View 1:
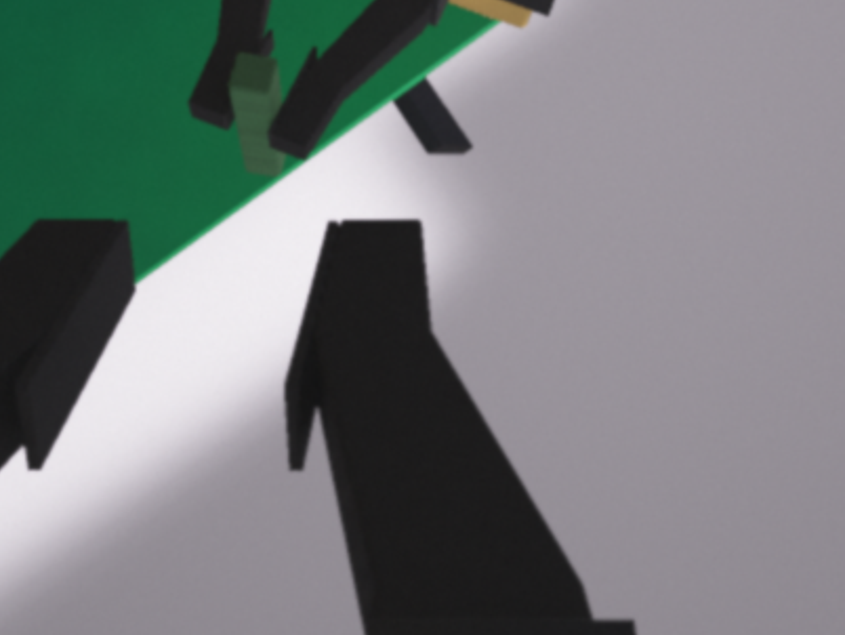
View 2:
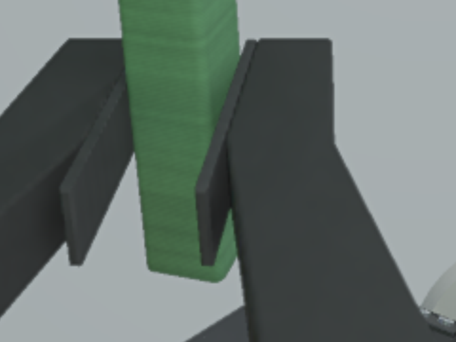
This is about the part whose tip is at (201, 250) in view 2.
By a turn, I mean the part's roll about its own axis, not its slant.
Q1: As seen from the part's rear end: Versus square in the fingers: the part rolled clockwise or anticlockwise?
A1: clockwise
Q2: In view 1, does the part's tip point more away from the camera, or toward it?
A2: toward
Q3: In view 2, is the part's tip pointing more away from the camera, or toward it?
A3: away
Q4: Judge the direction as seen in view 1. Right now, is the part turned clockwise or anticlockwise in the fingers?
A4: anticlockwise
